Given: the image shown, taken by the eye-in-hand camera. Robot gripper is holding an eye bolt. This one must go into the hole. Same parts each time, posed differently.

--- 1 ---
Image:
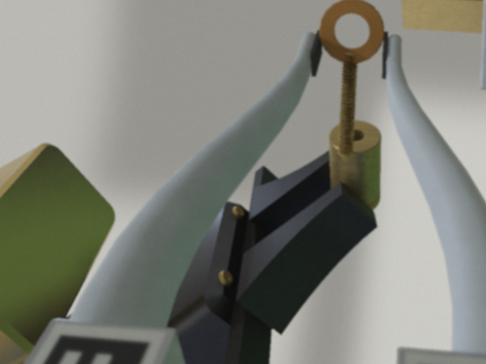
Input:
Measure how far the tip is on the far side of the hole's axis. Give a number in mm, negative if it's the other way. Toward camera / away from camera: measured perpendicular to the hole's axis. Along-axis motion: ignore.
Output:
-10.7

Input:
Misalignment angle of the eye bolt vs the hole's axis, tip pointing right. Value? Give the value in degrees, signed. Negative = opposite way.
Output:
-4

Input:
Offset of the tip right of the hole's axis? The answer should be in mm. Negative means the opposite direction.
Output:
-3.3

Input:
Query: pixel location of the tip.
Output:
[345, 154]

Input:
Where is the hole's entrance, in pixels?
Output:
[355, 135]

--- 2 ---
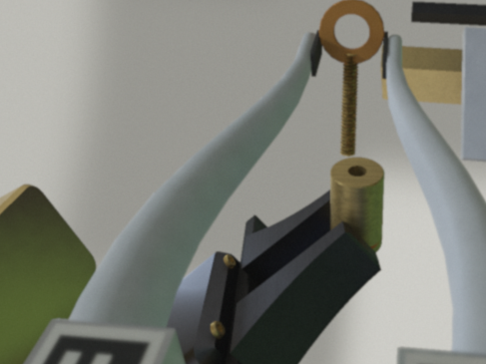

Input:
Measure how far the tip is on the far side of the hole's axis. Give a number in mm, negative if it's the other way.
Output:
-1.1

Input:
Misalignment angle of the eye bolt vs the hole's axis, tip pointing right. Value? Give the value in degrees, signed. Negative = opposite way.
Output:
-1

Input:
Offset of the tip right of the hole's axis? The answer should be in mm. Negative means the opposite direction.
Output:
-3.1

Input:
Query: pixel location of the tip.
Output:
[347, 153]

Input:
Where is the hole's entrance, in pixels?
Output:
[357, 171]

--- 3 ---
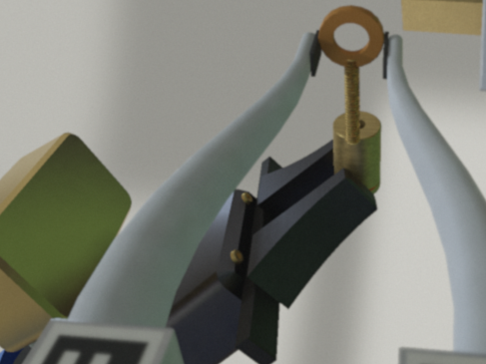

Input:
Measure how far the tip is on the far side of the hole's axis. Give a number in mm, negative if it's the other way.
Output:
-11.7

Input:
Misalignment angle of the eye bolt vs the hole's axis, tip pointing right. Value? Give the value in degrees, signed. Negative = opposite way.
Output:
0

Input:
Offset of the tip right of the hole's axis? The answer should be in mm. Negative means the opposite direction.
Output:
-1.5

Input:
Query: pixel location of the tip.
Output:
[352, 140]

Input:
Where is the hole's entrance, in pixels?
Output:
[357, 124]

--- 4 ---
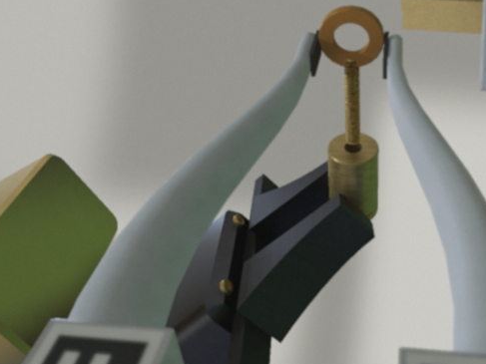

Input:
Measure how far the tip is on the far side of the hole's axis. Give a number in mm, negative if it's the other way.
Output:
0.0

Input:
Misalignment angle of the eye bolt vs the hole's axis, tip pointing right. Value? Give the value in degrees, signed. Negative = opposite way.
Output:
0

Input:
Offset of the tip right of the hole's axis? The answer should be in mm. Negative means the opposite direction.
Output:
0.0

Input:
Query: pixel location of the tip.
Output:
[353, 140]

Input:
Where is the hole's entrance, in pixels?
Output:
[353, 147]

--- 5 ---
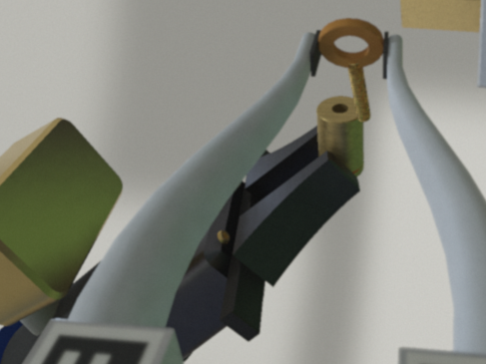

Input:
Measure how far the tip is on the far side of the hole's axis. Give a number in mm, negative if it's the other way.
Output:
-6.6

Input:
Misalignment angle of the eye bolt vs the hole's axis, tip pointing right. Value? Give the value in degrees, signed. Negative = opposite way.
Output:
6

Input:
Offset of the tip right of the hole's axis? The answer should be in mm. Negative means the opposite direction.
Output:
8.6

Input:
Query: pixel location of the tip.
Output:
[364, 116]

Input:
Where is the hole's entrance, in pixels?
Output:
[340, 108]

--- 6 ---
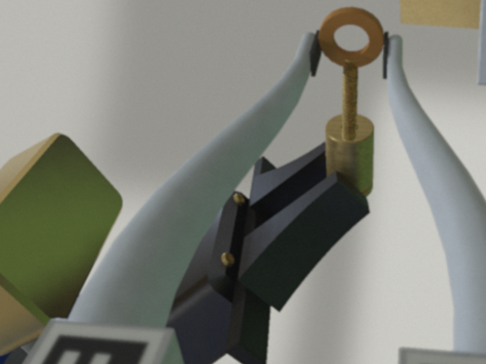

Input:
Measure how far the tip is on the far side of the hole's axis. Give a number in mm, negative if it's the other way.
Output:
-7.9

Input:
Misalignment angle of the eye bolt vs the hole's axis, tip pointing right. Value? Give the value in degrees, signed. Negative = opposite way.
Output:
-2

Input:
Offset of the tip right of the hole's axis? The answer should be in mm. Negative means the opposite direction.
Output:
-0.3

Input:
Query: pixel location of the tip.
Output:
[349, 137]

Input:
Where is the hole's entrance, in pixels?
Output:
[349, 126]

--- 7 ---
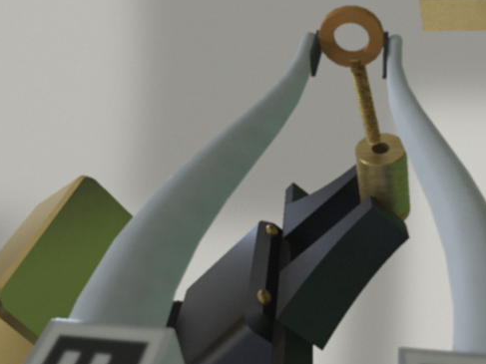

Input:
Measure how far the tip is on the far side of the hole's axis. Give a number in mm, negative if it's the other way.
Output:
0.2

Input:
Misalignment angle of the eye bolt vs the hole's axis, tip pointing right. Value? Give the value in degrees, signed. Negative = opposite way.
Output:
6

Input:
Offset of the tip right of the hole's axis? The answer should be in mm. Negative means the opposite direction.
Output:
-1.9

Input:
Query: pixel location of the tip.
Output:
[374, 140]

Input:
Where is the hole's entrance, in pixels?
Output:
[380, 148]
